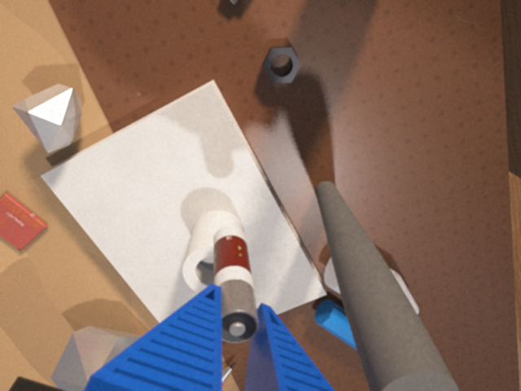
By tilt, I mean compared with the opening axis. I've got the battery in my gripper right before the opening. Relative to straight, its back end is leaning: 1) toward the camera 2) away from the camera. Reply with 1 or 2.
2

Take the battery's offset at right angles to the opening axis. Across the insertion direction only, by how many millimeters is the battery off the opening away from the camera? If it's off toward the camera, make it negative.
-24.4 mm

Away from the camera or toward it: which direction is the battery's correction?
Away from the camera.

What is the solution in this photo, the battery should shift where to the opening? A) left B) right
A

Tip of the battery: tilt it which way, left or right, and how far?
5° to the right

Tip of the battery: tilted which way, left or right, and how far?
5° to the left
